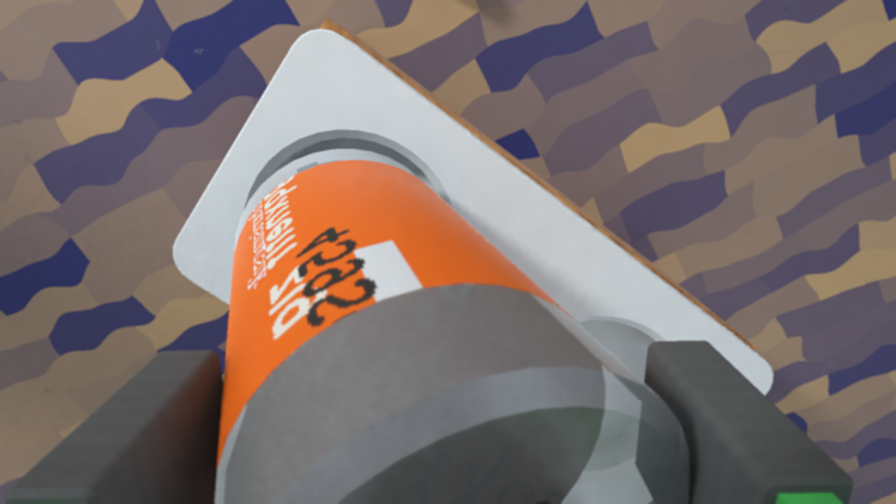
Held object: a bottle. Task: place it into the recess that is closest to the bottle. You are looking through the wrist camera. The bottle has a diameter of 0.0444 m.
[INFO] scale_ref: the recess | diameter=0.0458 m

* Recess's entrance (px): (350, 239)
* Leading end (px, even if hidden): (344, 248)
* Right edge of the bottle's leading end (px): (432, 236)
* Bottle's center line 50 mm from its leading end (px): (405, 393)
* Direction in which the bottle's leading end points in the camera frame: [-0.33, -0.39, 0.86]
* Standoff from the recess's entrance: 7.2 mm
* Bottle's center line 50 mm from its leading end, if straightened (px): (266, 369)
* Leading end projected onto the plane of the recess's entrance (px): (350, 238)

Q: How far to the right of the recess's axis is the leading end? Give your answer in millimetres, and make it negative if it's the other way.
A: 0.1

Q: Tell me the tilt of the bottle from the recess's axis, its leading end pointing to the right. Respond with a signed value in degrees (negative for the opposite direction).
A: -19

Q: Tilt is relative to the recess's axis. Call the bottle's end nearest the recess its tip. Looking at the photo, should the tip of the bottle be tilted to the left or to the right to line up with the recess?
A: To the right.

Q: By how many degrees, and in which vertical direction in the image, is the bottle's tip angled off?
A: 6° up
